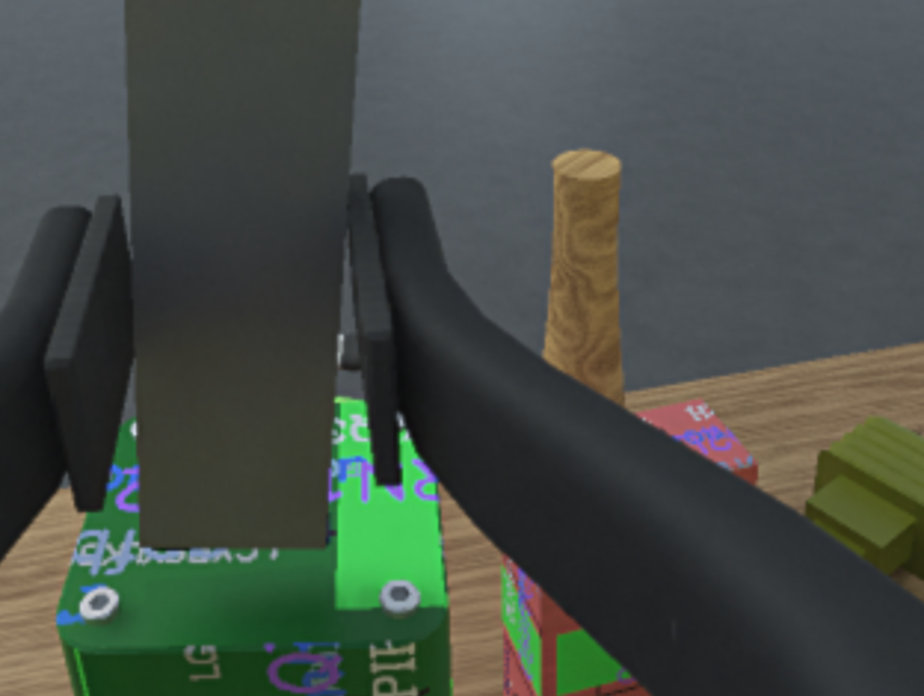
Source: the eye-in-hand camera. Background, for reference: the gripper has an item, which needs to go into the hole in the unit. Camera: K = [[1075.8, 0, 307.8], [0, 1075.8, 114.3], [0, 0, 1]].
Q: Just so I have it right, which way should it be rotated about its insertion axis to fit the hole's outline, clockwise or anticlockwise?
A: Clockwise
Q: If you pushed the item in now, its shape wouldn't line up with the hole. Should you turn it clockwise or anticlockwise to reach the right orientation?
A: Turn it clockwise.
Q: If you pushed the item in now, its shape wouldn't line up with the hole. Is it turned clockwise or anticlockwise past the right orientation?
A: It's turned anticlockwise past it.
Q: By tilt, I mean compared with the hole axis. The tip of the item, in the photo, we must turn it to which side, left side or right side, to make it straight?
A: right
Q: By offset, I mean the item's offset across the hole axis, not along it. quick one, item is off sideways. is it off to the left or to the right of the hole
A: to the left
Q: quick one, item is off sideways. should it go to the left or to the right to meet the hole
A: to the right
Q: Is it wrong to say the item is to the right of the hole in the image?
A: Yes
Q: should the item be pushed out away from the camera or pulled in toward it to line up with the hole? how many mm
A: pushed out away from the camera, 7.2 mm
